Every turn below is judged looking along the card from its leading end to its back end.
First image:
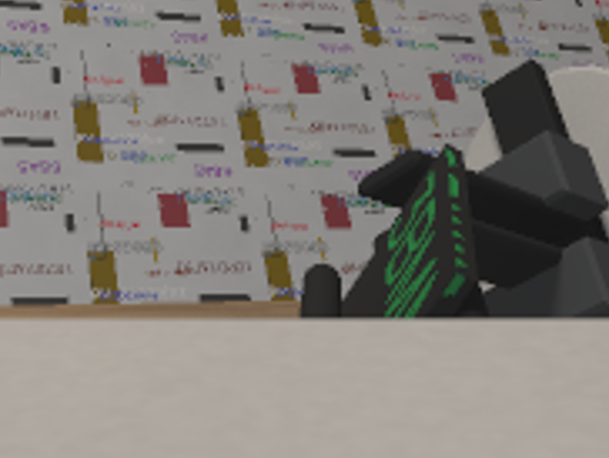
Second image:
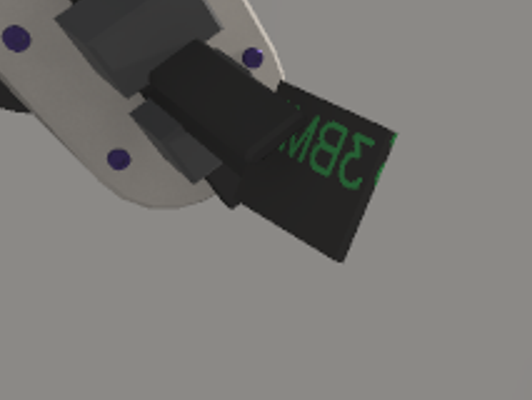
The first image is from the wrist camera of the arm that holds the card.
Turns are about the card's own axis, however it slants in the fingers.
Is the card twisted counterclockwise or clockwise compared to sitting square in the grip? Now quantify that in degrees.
Counterclockwise, 30°
